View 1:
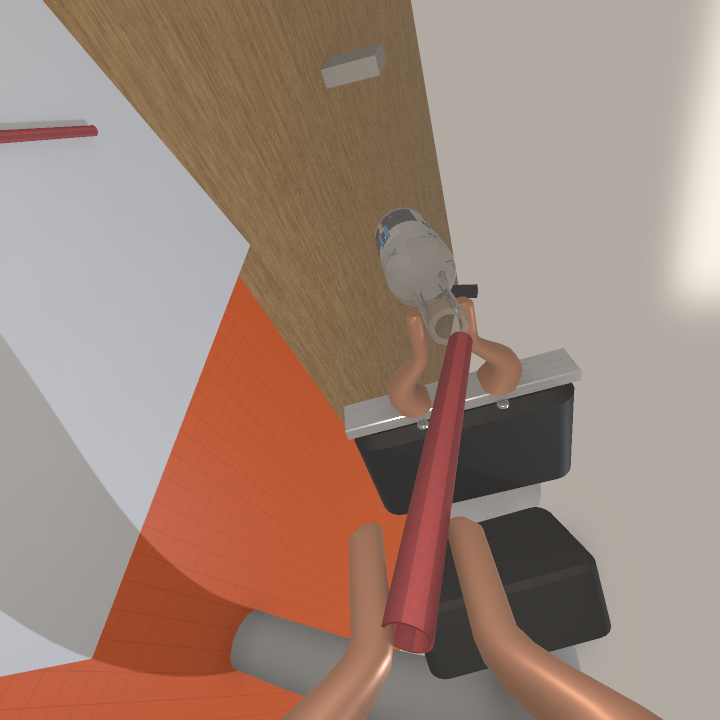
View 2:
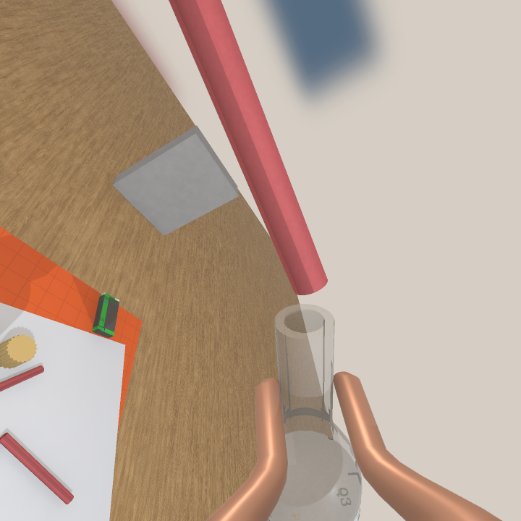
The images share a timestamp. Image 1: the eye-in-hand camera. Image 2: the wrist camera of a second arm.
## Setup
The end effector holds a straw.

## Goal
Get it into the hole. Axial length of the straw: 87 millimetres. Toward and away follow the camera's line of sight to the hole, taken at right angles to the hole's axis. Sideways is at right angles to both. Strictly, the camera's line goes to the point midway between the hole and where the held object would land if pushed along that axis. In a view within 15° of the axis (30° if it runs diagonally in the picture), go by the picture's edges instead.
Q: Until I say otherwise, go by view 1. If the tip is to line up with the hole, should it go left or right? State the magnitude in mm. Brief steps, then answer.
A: Tip at (460, 342), hole at (448, 326)
Gap along the axis ≈ 9.4 mm
Pushed straight in, it lands at (453, 328)
Its miss has a component of 3.3 px right
Scale that way ≈ 3.11 px/mm
Offset = 3.3 / 3.11 = 1.1 mm
Answer: 1.1 mm left
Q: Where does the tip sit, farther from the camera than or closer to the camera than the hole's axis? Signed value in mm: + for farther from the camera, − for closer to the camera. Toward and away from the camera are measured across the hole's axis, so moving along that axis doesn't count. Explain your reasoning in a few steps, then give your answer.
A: View 1: tip at (460, 342), hole at (448, 326)
View 2: tip at (310, 285), hole at (304, 320)
Let g be the gap along the axis, d the offset away from view 1's camera, and s the offset to the right in view 1
s ≈ 1.1 mm
In view 1 it looks 5.9 mm out along the axis: 0.5 g + 0.87 d - 0.01 s = 5.9
In view 2 it looks 7.2 mm out along the axis: 0.81 g - 0.54 d + 0.22 s = 7.2
Solving: g = 9.5 mm, d = 1.3 mm
Answer: 1.3
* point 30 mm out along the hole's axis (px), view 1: (474, 376)
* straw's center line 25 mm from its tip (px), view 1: (452, 386)
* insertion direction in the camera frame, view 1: [-0.04, -0.51, 0.86]
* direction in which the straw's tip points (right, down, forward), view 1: [0.28, -0.50, 0.82]
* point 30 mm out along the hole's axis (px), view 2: (300, 185)
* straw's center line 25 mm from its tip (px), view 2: (263, 170)
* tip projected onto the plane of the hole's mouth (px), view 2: (311, 322)
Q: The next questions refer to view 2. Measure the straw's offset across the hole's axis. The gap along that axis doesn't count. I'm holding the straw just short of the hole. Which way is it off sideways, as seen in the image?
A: Right.
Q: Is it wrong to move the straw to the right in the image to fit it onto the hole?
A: Yes
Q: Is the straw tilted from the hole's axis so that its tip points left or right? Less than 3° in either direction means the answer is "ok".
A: right
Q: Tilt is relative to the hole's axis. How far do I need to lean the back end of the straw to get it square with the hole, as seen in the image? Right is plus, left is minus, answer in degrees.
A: 19°
